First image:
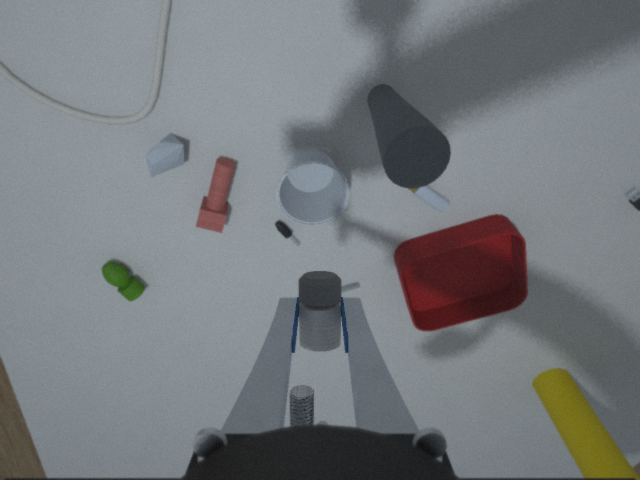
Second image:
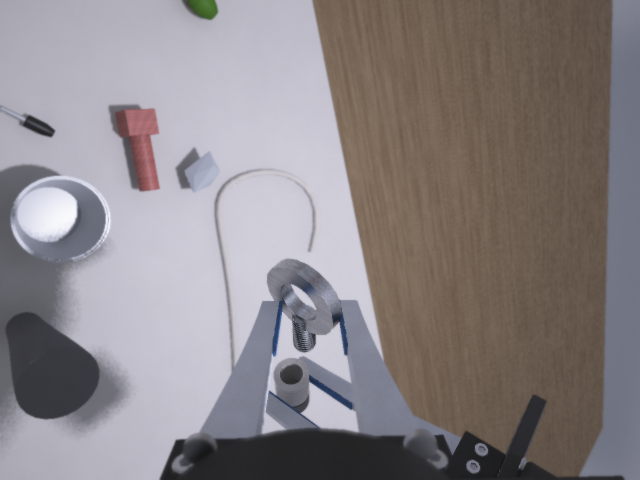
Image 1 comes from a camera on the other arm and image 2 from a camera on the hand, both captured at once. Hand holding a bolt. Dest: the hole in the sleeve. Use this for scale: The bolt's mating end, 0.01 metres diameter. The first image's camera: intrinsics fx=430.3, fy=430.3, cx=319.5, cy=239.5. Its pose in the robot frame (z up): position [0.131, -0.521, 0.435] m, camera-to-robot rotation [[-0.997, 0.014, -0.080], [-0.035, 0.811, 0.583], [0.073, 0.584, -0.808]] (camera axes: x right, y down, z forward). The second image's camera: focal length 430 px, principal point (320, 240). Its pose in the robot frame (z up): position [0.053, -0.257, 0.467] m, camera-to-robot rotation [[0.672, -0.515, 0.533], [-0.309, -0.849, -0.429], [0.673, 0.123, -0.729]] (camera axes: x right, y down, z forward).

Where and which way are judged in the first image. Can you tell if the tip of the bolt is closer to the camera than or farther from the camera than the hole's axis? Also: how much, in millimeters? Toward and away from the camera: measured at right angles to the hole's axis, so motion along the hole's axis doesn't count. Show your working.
The first image: tip at (301, 390), hole at (319, 342)
The second image: tip at (304, 342), hole at (291, 373)
Let g be the gap along the axis, d the offset away from the first image's camera, and s the offset to the right in the first image
s ≈ -7.3 mm
In the first image it looks 18.5 mm out along the axis: 0.92 g - 0.4 d - 0.01 s = 18.5
In the second image it looks 12.3 mm out along the axis: 0.47 g + 0.63 d - 0.62 s = 12.3
Solving: g = 19.2 mm, d = -2.0 mm
So: closer, 2.0 mm
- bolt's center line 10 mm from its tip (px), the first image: (301, 414)
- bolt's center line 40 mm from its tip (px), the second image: (303, 283)
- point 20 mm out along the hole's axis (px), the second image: (289, 350)
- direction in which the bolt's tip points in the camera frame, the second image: [-0.01, 0.71, 0.70]
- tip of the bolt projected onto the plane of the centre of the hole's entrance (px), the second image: (305, 365)
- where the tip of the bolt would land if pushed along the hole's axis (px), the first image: (301, 345)
